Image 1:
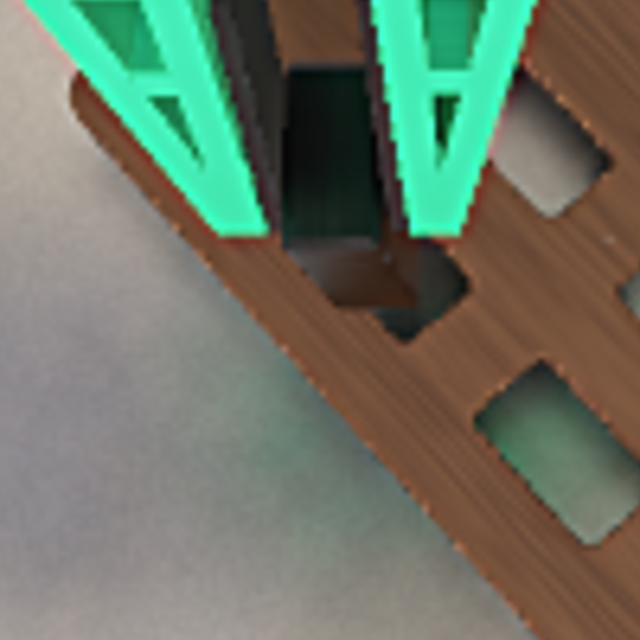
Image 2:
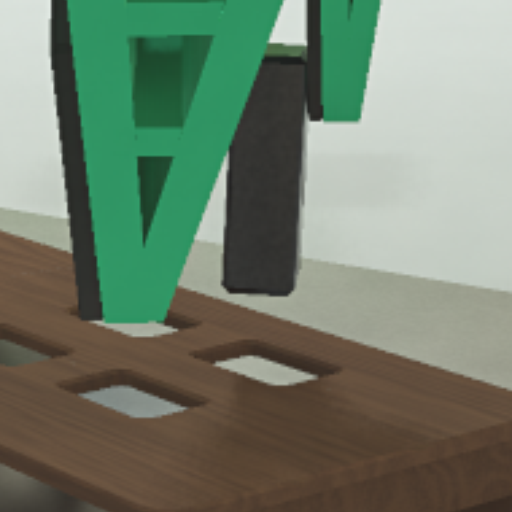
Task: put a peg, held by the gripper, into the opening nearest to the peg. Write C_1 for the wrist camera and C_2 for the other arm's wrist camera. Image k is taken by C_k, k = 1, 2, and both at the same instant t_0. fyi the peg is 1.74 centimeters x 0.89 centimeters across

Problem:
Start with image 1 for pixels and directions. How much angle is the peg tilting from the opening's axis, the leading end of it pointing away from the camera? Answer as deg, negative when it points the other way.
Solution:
2.7
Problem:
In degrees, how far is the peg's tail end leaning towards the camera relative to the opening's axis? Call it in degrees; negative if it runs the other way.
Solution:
2.7
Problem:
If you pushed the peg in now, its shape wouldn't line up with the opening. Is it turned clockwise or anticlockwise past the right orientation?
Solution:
It's turned clockwise past it.
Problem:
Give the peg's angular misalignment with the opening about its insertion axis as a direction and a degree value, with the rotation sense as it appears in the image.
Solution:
clockwise 41.6 deg
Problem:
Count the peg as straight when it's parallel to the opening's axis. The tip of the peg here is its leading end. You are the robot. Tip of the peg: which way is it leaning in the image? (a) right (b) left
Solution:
a
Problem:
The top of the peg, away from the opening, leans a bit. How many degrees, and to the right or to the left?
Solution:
4.5° to the left
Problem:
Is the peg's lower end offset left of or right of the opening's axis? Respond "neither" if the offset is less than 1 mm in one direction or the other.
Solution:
neither
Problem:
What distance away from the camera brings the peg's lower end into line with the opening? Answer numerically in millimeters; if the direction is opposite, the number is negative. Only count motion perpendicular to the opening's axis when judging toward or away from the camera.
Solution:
0.4
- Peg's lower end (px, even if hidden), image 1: (378, 226)
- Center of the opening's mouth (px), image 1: (382, 250)
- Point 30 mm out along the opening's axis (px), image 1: (357, 160)
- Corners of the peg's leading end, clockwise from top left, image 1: (343, 152), (413, 150), (412, 300), (342, 302)
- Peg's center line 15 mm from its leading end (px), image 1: (355, 190)
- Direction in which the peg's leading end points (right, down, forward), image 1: [0.08, 0.19, 0.98]
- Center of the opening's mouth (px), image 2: (264, 361)
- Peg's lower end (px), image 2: (261, 283)
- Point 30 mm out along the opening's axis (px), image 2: (261, 125)
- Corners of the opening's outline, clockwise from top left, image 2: (187, 353), (251, 339), (344, 369), (279, 385)
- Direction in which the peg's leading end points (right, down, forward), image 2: [-0.04, 0.97, 0.23]
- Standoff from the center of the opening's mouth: 10.0 mm
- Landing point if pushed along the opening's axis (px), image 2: (262, 360)
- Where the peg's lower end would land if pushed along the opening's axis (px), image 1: (385, 253)
